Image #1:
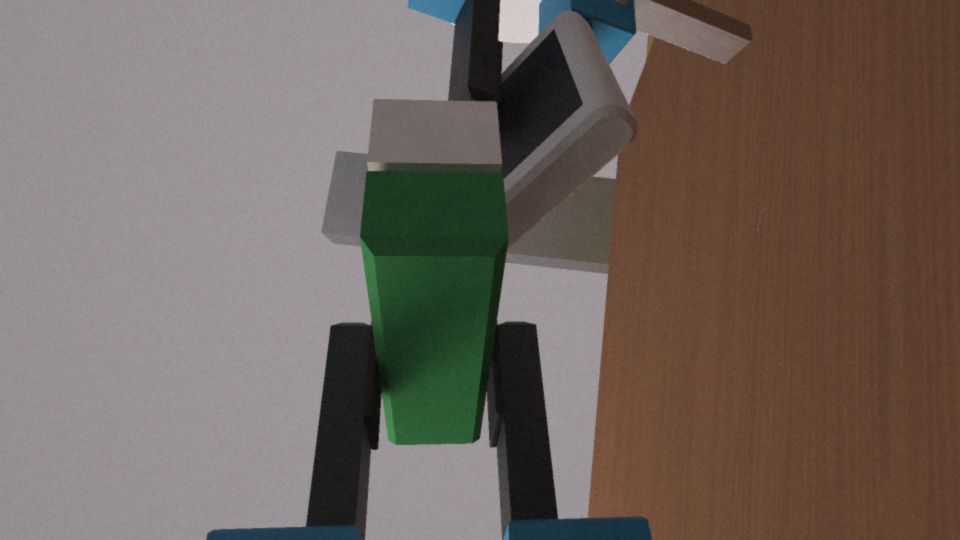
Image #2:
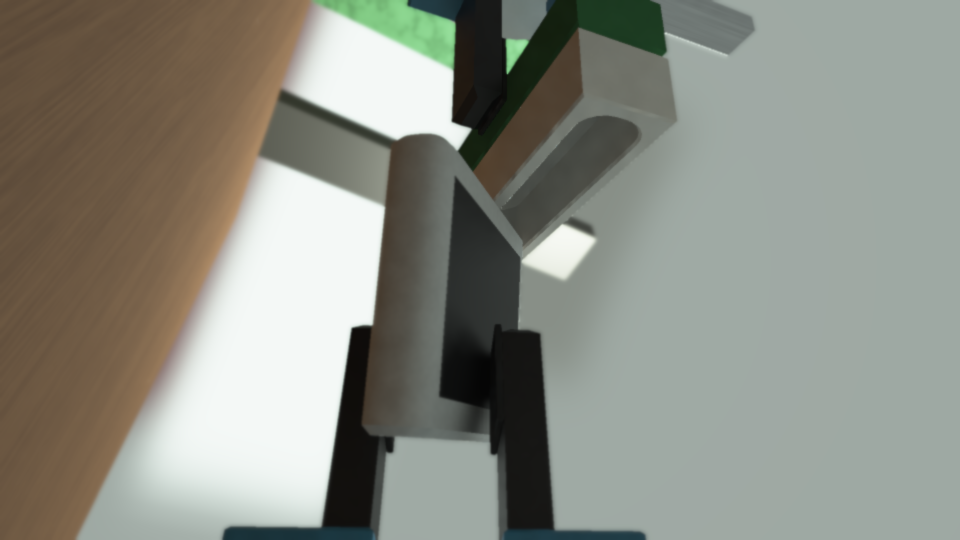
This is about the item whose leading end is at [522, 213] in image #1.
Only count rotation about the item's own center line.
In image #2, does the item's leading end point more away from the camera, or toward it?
away

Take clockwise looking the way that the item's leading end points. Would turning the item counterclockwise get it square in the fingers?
no
